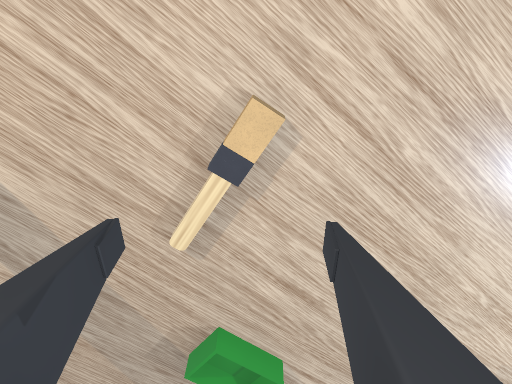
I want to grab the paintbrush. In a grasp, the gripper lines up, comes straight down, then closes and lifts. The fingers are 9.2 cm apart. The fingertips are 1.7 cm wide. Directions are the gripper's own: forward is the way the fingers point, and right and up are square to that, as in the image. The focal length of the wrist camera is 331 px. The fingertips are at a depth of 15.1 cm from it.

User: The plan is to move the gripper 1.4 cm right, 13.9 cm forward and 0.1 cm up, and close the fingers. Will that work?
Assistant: Yes
